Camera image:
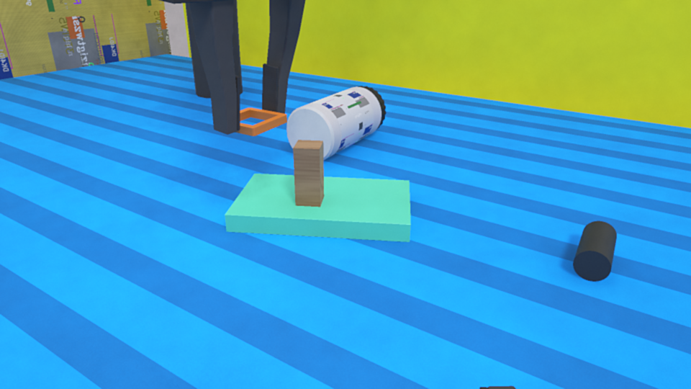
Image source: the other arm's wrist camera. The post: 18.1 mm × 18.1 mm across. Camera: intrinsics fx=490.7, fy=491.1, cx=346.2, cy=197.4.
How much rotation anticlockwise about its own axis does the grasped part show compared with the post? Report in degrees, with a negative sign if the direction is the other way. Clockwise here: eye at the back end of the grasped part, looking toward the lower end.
-26
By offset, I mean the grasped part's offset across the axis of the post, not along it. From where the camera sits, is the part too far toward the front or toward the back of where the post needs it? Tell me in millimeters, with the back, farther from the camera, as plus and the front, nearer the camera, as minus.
-24.7 mm
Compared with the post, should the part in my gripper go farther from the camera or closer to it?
It should go farther from the camera.
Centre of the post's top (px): [308, 144]
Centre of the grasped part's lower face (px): [251, 125]
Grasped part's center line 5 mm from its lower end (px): [251, 117]
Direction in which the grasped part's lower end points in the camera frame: [0.01, 0.90, 0.44]
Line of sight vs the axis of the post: 71 deg
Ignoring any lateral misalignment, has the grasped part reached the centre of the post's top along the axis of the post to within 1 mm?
No
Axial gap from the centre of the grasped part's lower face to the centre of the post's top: 22.3 mm
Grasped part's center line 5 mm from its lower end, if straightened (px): [251, 117]
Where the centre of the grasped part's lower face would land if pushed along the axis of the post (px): [254, 158]
